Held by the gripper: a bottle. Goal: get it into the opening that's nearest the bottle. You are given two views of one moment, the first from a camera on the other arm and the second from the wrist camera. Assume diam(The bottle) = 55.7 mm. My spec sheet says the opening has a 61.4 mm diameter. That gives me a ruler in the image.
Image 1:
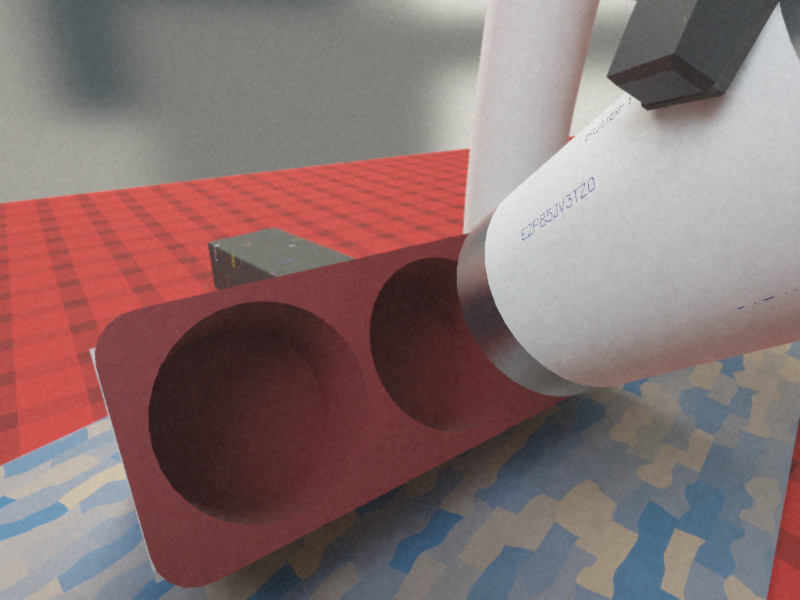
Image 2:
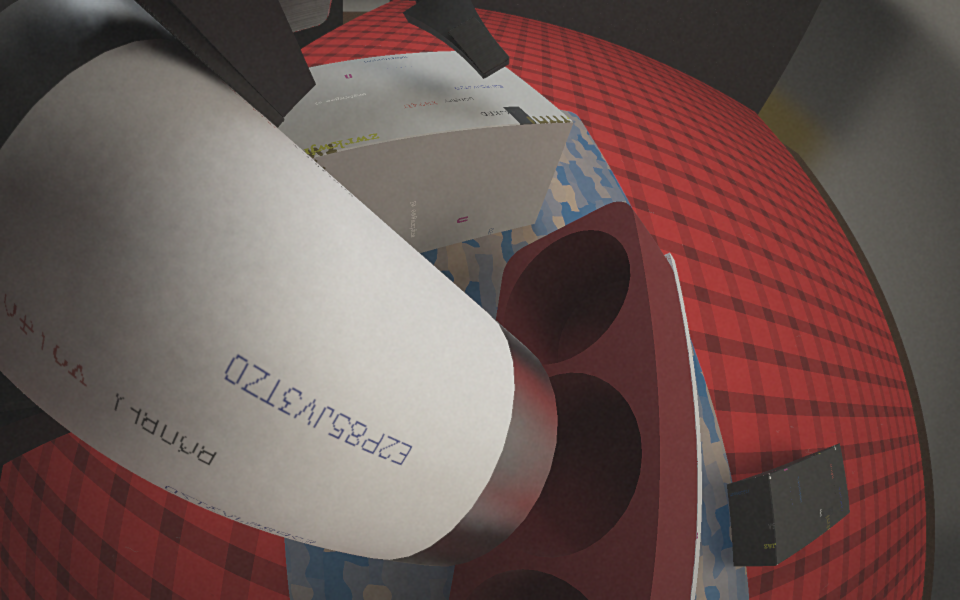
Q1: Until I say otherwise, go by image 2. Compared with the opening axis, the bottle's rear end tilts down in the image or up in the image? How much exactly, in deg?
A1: 4° up
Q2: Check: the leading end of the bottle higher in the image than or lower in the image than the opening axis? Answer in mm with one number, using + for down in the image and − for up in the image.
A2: 3.4
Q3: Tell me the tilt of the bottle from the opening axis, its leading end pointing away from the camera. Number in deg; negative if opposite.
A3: 5
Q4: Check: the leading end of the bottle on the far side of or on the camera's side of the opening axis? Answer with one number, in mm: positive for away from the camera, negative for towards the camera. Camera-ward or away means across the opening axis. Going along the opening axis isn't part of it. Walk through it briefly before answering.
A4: Image 2: leading end at [451, 444], opening at [550, 462]
Image 1: leading end at [540, 298], opening at [449, 340]
Let g be the gap along the axis, d the offset away from image 2's camera, and s the offset downward in image 2
s ≈ 3.4 mm
In image 2 it looks 22.2 mm out along the axis: 0.6 g + 0.8 d - 0.02 s = 22.2
In image 1 it looks -3.4 mm across the axis (down is positive): 0.98 d + 0.21 s = -3.4
Solving: g = 42.7 mm, d = -4.2 mm
=> -4.2
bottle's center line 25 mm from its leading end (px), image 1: [604, 265]
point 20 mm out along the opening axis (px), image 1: [484, 329]
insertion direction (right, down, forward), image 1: [-0.47, 0.25, 0.85]
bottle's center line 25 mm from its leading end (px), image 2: [361, 401]
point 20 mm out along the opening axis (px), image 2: [509, 449]
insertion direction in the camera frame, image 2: [0.71, 0.48, 0.52]
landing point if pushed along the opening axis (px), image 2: [557, 475]
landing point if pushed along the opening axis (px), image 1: [455, 328]
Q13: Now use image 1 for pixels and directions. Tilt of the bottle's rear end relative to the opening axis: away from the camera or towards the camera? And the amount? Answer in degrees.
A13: 3° towards
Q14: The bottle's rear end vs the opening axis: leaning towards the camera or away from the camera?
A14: towards
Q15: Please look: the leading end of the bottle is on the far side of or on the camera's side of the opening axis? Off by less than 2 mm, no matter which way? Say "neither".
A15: far side
